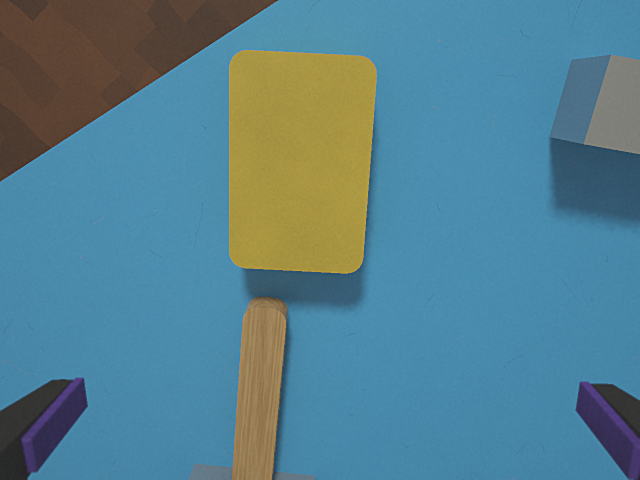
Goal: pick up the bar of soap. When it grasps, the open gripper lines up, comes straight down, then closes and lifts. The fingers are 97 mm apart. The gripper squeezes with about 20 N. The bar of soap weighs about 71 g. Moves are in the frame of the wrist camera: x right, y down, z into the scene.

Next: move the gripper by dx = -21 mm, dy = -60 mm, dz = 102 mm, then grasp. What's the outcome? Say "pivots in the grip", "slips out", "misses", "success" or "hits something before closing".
success

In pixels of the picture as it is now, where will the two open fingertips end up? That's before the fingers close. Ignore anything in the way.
(147, 163) and (394, 163)

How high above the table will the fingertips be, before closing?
5 mm
